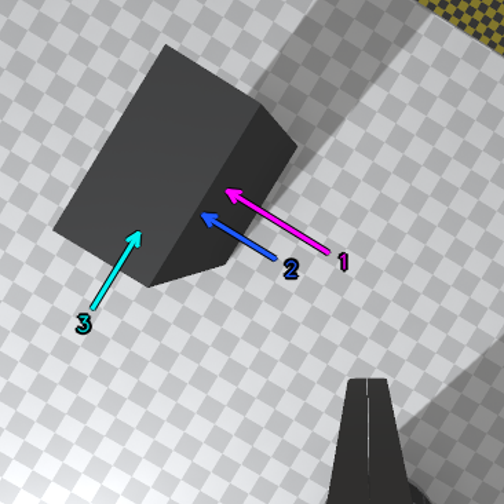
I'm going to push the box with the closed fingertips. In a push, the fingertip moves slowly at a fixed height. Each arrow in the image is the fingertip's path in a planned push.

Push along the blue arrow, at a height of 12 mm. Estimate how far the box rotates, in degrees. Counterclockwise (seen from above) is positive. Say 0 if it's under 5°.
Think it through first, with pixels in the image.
The push goes from (274, 258) to (203, 215).
In the image, it goes mostly left.
The center of mass is at (201, 179). Projected to the push's height, it's at (224, 185).
The push's line passes below the center of mass.
Pushing left, below the center of mass, turns it clockwise.
Answer: -28
